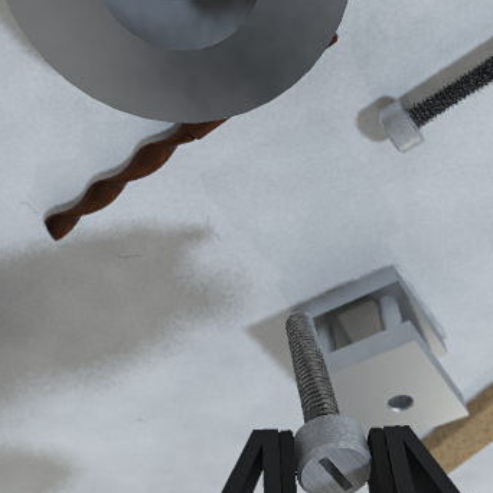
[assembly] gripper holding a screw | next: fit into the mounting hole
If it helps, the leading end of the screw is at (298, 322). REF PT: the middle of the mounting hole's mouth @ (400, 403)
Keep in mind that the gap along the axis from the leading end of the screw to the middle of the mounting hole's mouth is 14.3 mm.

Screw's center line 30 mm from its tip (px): (335, 471)
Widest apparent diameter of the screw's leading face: 29 px
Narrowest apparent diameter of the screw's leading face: 23 px
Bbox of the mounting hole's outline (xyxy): [388, 396, 412, 410]
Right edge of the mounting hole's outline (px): (412, 401)
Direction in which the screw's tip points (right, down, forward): [-0.10, -0.39, 0.91]
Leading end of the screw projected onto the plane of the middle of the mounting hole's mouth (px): (293, 265)
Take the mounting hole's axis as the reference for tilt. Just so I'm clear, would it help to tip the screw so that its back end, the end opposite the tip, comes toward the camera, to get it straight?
No
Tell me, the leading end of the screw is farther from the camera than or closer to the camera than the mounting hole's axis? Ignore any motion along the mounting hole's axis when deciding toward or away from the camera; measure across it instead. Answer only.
Closer
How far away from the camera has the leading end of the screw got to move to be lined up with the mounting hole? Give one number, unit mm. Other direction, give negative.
48
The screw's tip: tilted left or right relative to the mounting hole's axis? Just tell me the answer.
Left
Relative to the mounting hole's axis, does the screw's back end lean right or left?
Right
